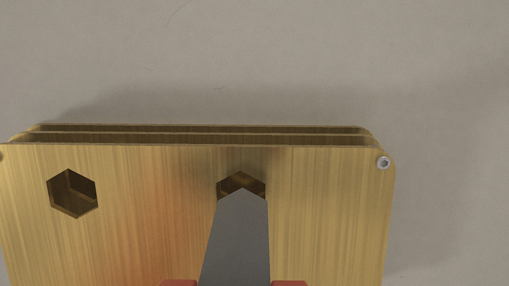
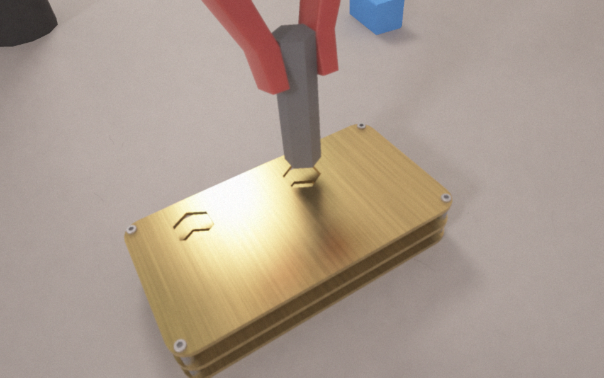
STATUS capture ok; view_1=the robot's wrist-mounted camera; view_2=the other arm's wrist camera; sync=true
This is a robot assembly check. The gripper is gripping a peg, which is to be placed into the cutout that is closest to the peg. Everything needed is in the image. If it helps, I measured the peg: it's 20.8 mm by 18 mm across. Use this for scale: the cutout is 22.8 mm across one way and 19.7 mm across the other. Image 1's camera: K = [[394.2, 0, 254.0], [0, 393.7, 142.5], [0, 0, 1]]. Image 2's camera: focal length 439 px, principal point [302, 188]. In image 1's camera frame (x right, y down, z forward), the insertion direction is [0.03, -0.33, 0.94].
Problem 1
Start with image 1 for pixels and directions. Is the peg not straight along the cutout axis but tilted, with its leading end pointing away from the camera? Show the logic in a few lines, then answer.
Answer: If it were straight, the peg would be seen about 30° from end-on
It's seen about 28° from end-on
Its back end leans 30 - 28 = 2° towards the camera, so its leading end points away from the camera
So: yes
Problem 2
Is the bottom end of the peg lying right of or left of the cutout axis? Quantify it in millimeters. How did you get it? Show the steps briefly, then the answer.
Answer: Leading end at [242, 213], cutout at [240, 196]
Gap along the axis ≈ 12.9 mm
Pushed straight in, it lands at [244, 197]
Its miss has a component of 4.1 px right
Scale that way ≈ 2.52 px/mm
Offset = 4.1 / 2.52 = 1.6 mm
So: 1.6 mm right
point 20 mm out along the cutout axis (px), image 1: [236, 222]
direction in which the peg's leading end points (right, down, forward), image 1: [0.01, -0.30, 0.95]
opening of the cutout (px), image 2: [301, 174]
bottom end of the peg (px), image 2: [302, 157]
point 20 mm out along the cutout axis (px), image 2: [299, 148]
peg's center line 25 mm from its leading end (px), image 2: [299, 121]
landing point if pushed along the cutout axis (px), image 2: [304, 174]
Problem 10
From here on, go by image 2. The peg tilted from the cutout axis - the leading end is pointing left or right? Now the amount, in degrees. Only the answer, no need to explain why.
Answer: 0°
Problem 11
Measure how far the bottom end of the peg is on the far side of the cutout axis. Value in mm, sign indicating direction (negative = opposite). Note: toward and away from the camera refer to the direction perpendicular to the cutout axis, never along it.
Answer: 0.5
